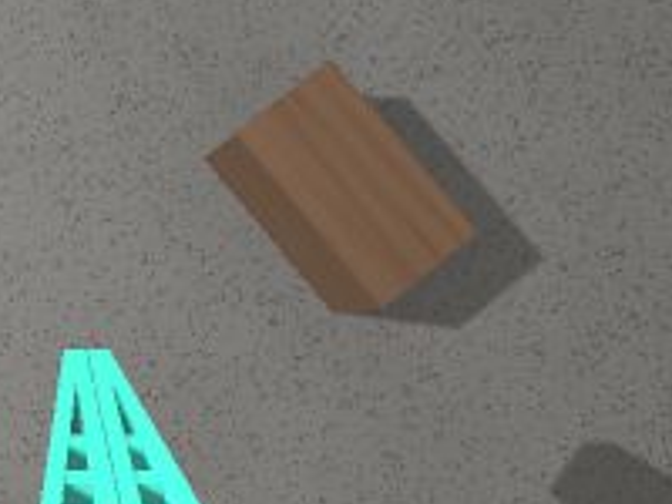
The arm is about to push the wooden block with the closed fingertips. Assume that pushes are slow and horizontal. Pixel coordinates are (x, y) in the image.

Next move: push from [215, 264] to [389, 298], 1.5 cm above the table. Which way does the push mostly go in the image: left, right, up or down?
right

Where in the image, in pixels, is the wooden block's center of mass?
[330, 192]

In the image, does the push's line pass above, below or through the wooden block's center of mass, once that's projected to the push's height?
Below it

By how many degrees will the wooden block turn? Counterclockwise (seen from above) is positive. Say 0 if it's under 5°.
23
